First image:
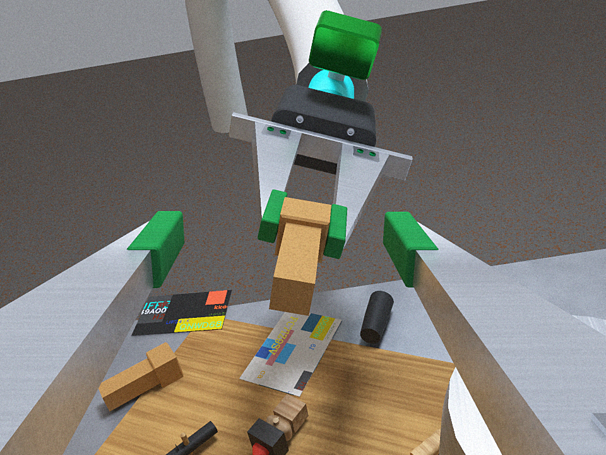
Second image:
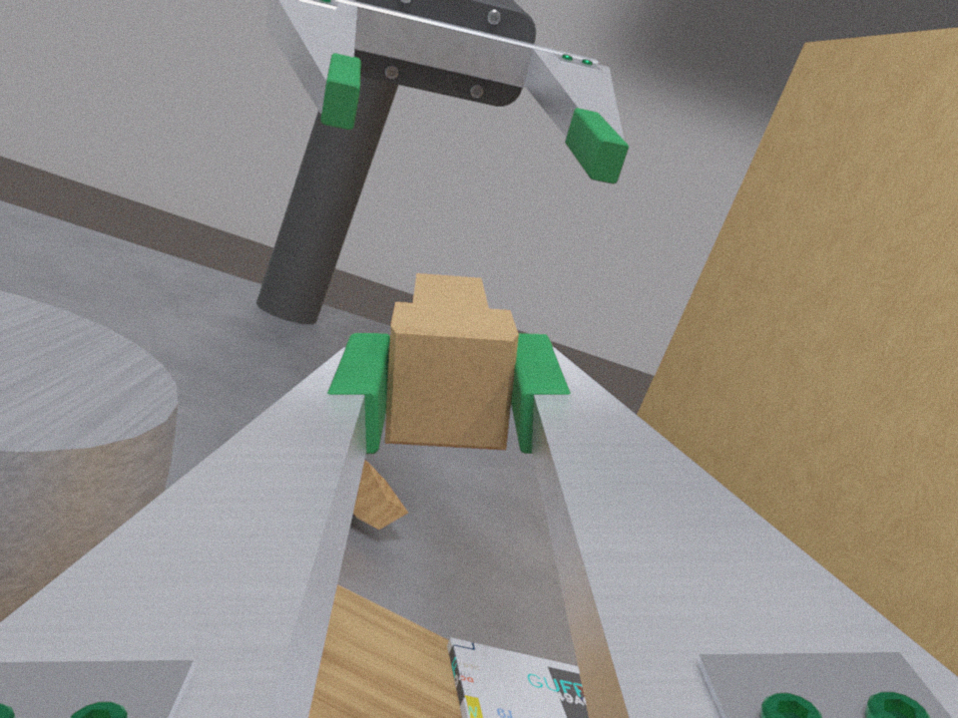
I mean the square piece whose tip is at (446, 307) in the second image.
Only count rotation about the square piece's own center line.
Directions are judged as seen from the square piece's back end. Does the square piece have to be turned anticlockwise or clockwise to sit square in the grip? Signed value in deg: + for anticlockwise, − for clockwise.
4.1
